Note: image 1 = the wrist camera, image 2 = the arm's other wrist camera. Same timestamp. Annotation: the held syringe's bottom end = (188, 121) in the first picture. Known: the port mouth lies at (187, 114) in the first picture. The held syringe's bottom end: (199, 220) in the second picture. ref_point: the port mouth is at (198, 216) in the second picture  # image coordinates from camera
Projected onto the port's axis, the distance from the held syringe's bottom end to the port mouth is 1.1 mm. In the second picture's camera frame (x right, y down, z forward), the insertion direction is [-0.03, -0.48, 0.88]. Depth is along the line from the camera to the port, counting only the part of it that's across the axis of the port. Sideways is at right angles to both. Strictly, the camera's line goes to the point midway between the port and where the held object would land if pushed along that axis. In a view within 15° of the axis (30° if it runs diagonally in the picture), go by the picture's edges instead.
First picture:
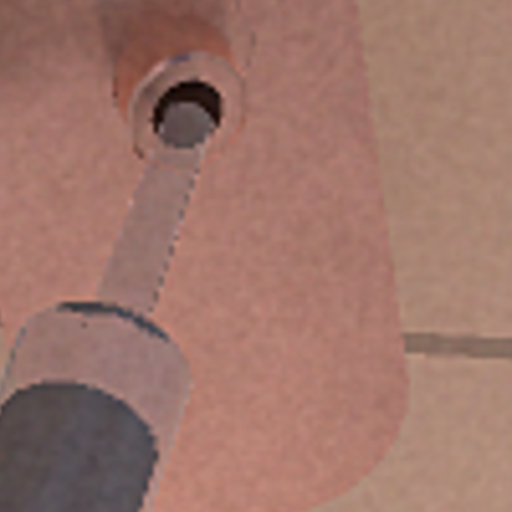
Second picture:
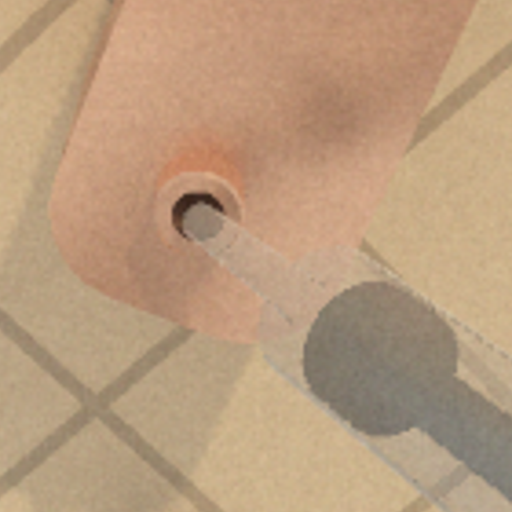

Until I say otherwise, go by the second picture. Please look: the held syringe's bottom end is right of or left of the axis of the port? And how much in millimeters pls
0 mm

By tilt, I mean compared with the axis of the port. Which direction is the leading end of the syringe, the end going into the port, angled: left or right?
left
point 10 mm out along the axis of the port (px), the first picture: (212, 180)
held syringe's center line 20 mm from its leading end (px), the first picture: (116, 324)
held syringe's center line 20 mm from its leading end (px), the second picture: (299, 297)
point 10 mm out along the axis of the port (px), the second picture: (194, 256)
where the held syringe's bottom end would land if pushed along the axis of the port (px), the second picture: (199, 216)
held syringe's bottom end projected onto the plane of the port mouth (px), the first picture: (185, 115)

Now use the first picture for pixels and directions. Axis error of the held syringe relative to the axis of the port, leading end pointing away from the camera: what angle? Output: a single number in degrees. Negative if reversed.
-7

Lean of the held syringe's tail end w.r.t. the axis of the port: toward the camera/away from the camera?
away
